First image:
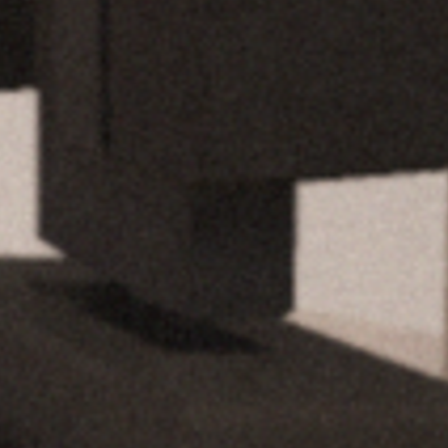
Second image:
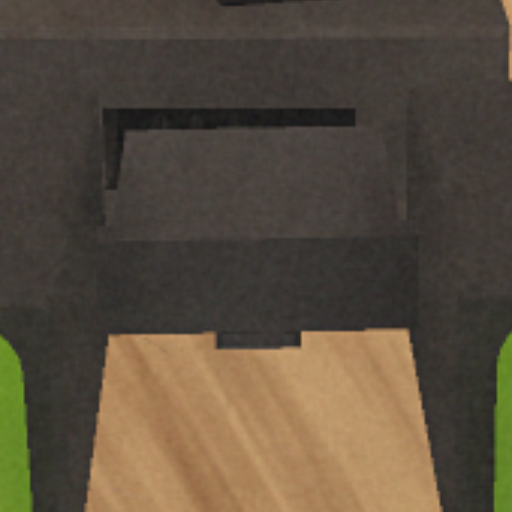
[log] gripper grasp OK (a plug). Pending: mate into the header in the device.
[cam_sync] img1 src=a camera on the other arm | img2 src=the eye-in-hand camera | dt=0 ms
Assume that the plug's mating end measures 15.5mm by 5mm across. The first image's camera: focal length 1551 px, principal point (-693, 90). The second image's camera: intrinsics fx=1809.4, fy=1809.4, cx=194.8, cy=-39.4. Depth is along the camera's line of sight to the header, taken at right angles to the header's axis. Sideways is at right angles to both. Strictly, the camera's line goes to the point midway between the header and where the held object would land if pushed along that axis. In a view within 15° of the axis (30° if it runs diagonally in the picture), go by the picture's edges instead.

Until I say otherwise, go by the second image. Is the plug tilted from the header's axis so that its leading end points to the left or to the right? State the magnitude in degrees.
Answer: Left, 5°
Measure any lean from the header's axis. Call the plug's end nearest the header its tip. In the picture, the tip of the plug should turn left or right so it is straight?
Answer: right
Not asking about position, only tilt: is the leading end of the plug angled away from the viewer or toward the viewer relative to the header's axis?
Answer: Toward
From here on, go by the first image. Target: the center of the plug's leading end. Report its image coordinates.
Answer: (153, 277)
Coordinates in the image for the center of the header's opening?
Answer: (136, 313)
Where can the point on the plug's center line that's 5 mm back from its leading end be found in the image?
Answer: (154, 184)
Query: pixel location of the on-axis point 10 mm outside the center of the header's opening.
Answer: (146, 127)
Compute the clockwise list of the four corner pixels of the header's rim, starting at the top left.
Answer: (19, 281), (110, 281), (279, 352), (168, 352)
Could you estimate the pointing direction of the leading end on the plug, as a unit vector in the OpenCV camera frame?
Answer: [0.08, 0.98, 0.16]
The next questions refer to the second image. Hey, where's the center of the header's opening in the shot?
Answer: (229, 149)
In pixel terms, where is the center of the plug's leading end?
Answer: (253, 163)
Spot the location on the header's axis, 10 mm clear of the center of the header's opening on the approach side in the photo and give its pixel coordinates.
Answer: (217, 205)
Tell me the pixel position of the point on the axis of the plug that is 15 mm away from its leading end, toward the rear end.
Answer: (256, 277)
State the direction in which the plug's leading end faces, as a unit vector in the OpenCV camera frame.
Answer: [0.02, -0.30, 0.95]
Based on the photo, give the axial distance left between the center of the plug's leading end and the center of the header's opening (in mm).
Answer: 2.3 mm
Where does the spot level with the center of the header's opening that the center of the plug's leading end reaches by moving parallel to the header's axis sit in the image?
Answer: (255, 151)
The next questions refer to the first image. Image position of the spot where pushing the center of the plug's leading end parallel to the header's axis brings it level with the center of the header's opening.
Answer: (151, 321)
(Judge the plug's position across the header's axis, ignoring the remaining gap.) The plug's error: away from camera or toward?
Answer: Toward the camera.
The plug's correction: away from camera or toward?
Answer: Away from the camera.
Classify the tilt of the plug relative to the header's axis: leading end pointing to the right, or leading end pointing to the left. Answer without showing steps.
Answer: Right
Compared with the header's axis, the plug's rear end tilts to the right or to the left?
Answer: Left
